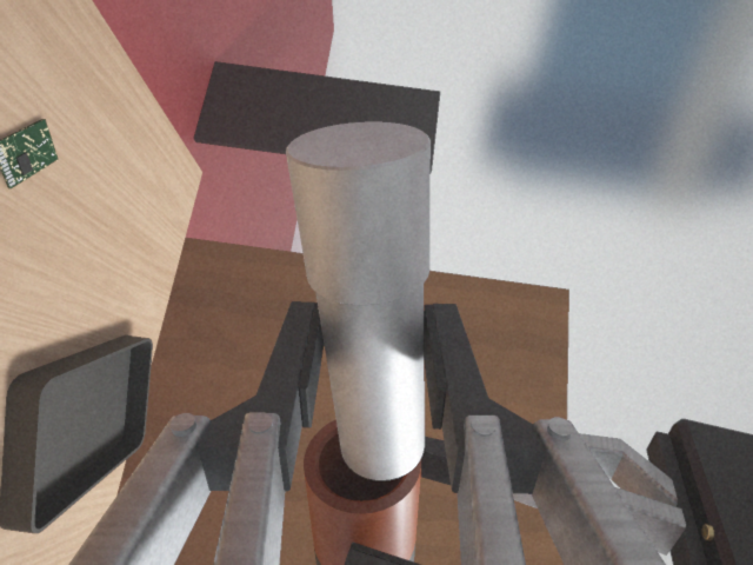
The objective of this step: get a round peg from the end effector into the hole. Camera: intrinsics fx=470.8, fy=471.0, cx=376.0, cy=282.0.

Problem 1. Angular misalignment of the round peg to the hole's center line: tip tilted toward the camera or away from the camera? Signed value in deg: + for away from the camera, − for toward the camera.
+2
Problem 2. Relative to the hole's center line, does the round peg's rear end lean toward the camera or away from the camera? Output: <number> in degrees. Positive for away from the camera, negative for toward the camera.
-2
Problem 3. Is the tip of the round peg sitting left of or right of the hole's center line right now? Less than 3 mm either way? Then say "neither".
right
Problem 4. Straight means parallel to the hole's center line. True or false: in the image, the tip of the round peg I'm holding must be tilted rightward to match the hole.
False
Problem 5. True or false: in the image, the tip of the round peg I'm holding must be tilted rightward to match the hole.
False
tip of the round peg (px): [382, 442]
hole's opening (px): [362, 458]
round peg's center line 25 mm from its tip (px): [378, 391]
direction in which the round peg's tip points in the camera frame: [0.06, 0.83, 0.56]
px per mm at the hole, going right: 2.9
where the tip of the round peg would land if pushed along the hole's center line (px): [382, 458]
